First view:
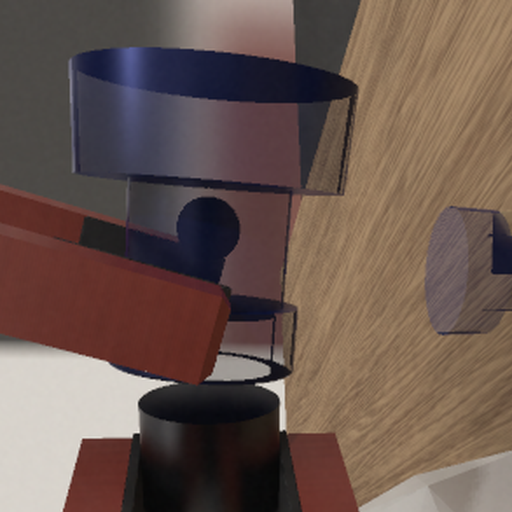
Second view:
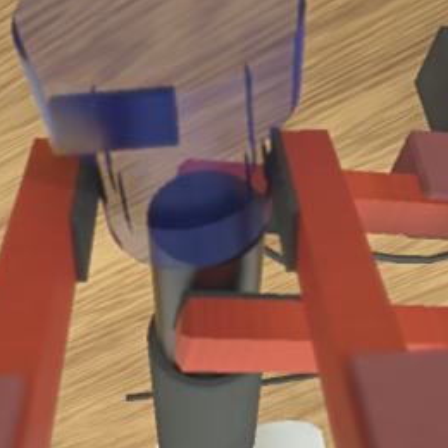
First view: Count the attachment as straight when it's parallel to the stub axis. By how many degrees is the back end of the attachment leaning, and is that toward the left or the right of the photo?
4°, toward the right.
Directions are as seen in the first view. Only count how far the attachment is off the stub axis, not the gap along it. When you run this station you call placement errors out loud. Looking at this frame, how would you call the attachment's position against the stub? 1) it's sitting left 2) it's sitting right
1
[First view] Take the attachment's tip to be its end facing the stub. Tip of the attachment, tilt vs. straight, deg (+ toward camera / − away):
5°
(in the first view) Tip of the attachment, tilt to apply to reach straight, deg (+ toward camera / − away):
-5°
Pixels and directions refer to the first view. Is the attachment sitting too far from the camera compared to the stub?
Yes
